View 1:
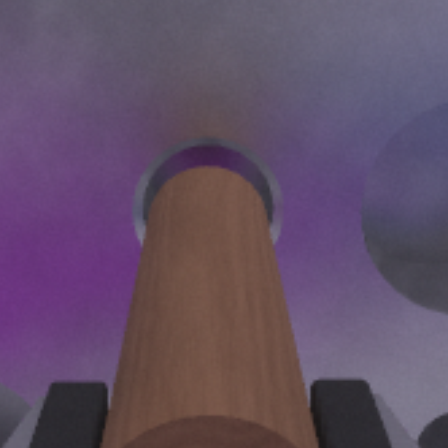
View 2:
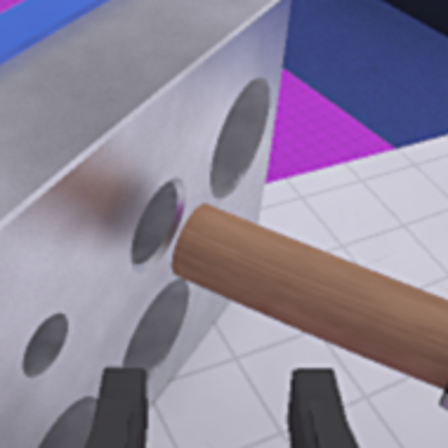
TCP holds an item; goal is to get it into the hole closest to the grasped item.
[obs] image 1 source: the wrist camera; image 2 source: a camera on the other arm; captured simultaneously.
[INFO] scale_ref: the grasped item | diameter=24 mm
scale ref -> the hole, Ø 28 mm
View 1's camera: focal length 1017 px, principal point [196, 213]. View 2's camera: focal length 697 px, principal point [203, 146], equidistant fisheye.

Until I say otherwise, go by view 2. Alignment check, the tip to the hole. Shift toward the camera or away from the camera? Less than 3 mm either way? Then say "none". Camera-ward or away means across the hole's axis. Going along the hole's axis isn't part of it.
none
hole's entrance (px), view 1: [208, 211]
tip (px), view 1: [207, 225]
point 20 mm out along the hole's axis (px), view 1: [207, 239]
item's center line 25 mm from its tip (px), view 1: [207, 263]
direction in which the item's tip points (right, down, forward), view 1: [0.01, -0.26, 0.97]
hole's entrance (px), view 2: [159, 226]
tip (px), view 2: [191, 239]
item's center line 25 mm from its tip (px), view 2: [265, 271]
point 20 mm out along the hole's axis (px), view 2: [215, 251]
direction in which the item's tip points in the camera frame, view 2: [-0.87, -0.33, 0.37]
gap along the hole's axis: 11.6 mm
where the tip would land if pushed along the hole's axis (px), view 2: [159, 225]
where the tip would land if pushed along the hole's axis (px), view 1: [207, 209]
